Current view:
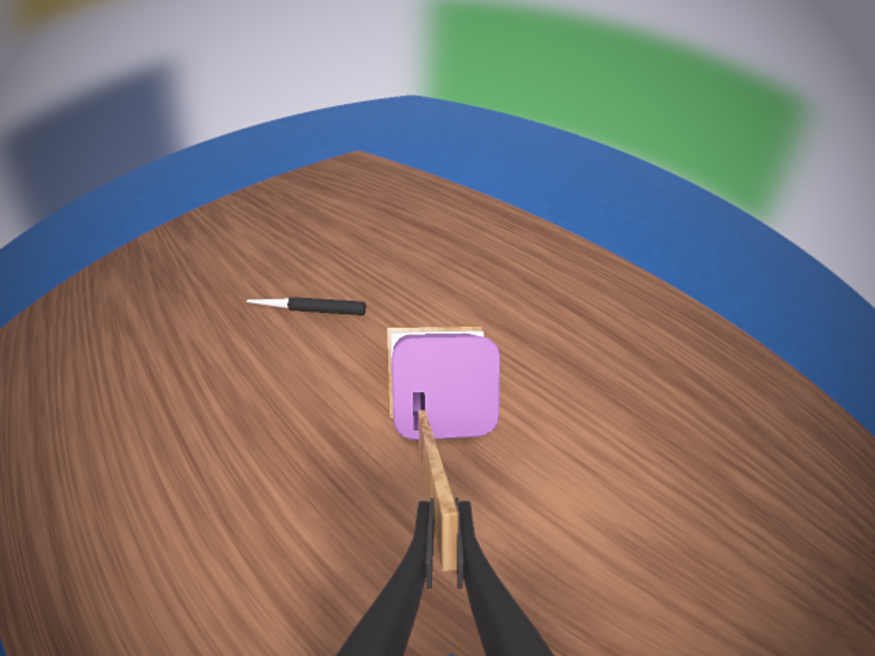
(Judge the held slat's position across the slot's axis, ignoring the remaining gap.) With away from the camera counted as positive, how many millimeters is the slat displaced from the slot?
5.4 mm

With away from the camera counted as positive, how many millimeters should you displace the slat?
-5.4 mm

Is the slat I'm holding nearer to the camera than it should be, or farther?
It's farther than it should be.
